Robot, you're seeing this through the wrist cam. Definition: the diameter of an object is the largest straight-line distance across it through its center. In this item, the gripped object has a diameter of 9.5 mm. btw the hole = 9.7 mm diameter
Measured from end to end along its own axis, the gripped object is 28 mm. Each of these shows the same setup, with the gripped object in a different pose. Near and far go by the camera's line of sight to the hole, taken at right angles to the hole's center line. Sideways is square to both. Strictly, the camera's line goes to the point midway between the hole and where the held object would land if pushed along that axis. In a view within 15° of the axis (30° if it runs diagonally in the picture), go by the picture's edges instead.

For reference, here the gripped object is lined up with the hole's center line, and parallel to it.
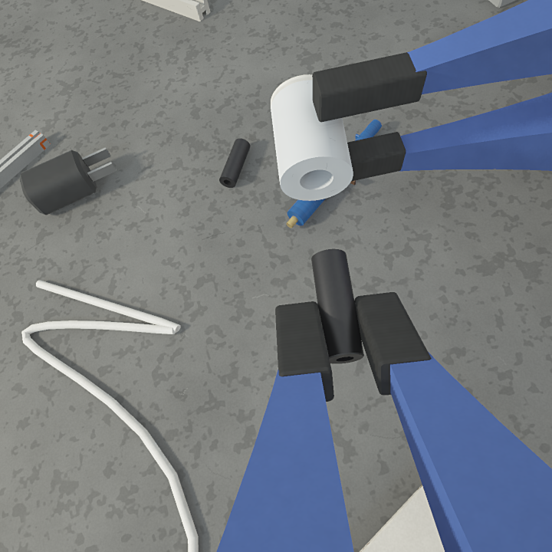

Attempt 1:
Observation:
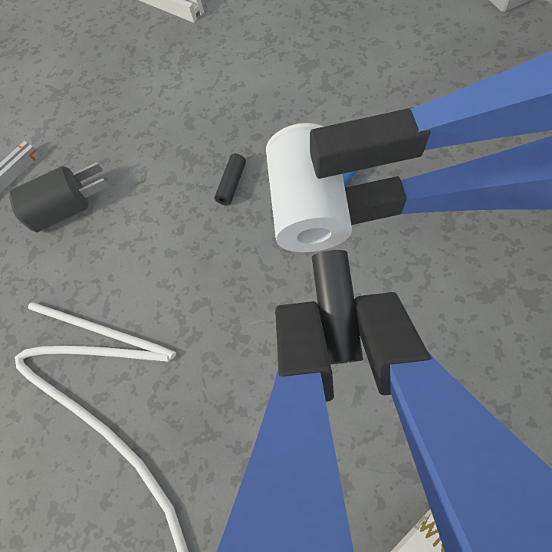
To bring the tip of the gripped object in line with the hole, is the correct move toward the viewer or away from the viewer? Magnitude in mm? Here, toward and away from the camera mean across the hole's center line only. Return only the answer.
away, 5 mm
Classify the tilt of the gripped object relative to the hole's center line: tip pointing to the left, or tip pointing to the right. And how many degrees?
right, 1 degree
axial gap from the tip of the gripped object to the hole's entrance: 9 mm

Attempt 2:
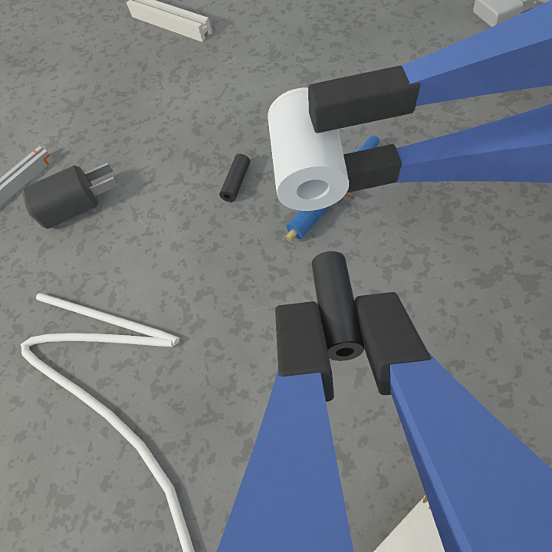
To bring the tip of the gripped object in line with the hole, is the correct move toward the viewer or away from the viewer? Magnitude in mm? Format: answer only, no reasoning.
toward, 2 mm
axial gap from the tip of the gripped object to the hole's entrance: 23 mm

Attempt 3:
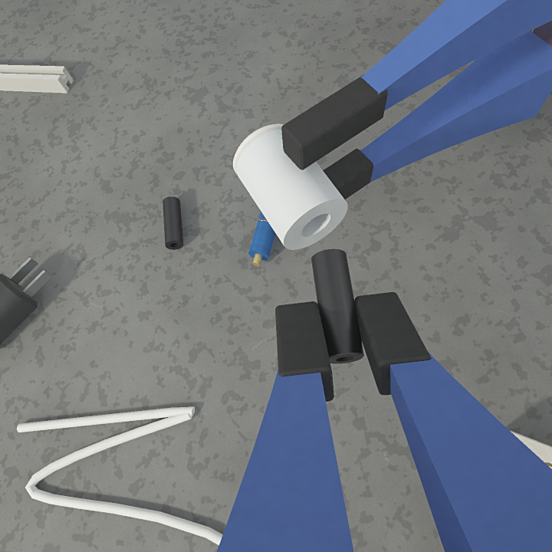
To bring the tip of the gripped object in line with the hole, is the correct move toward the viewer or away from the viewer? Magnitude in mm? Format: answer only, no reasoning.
away, 3 mm
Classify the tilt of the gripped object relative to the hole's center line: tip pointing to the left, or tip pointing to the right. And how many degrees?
right, 23 degrees
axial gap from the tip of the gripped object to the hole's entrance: 11 mm

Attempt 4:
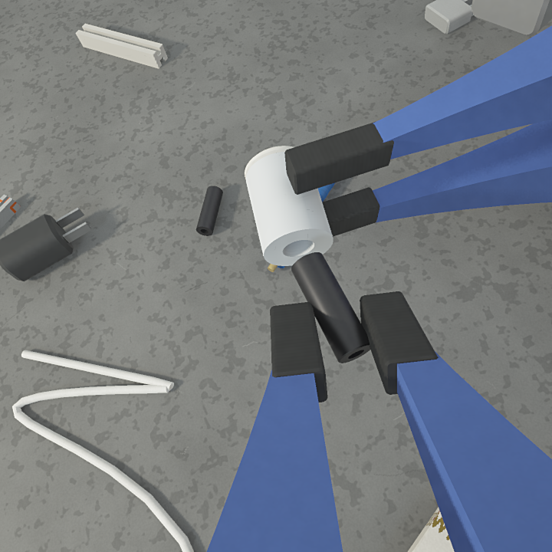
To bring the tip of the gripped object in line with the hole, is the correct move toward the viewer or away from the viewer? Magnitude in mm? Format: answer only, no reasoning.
away, 10 mm
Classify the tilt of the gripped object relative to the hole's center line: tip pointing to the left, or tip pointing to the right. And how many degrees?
left, 12 degrees
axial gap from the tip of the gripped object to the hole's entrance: 10 mm

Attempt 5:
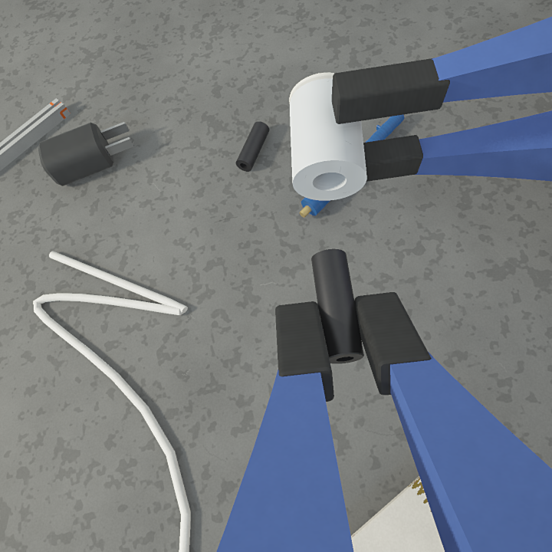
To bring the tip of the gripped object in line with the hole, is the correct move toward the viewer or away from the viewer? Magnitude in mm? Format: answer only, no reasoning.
away, 1 mm
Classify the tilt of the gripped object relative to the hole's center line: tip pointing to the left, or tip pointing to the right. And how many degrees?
left, 5 degrees
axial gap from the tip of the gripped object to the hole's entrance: 24 mm

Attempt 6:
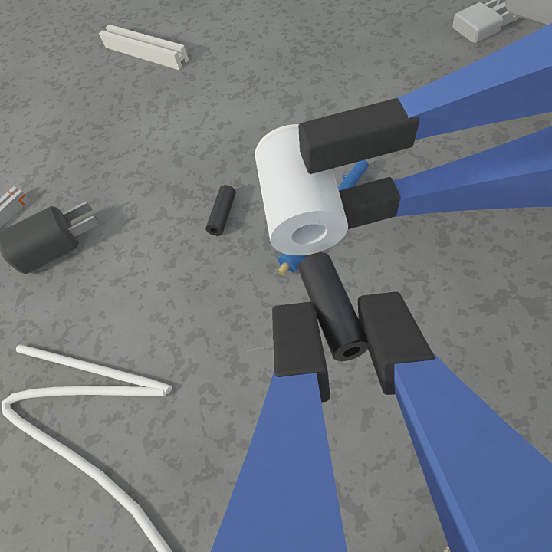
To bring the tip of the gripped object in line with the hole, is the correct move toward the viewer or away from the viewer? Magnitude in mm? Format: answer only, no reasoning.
toward, 6 mm
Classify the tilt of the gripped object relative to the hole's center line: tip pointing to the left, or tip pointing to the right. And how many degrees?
left, 8 degrees
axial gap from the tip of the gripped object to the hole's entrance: 6 mm
